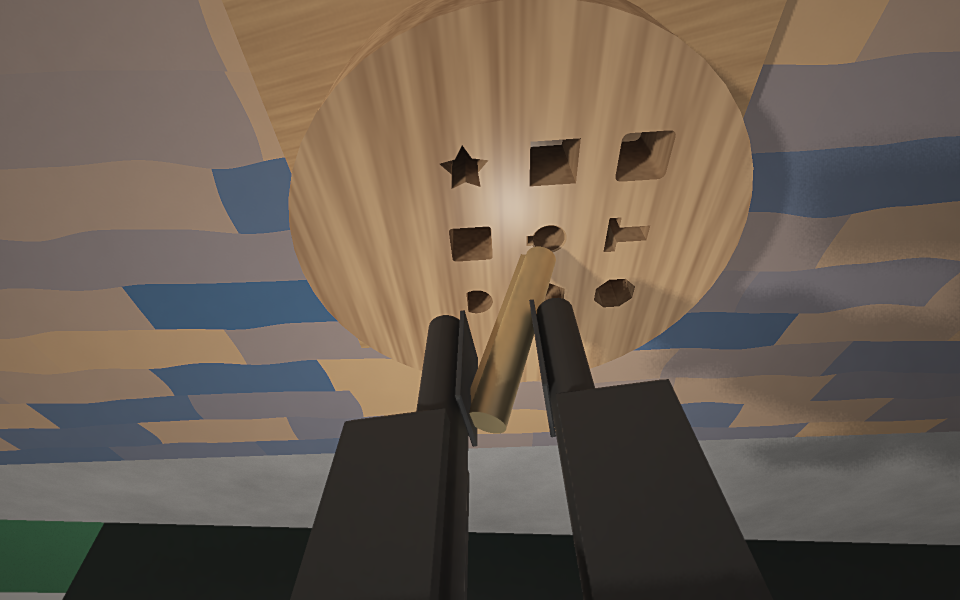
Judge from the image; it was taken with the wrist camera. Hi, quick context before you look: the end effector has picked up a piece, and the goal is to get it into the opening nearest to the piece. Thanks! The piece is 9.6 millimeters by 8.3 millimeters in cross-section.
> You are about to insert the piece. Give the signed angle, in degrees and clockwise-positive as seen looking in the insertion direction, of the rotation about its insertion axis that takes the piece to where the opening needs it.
+7.6°

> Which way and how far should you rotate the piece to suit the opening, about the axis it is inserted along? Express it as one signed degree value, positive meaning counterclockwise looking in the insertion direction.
-7.6°

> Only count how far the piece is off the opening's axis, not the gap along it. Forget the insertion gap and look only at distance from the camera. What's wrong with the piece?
Too far from the camera.

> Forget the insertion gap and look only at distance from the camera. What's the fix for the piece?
Move it toward the camera.

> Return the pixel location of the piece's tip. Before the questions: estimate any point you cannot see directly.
(540, 258)

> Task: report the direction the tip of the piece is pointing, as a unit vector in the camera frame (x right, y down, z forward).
[0.31, -0.72, 0.62]

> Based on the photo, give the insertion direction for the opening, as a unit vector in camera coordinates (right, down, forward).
[-0.03, -0.71, 0.71]

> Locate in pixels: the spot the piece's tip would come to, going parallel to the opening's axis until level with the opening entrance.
(539, 250)
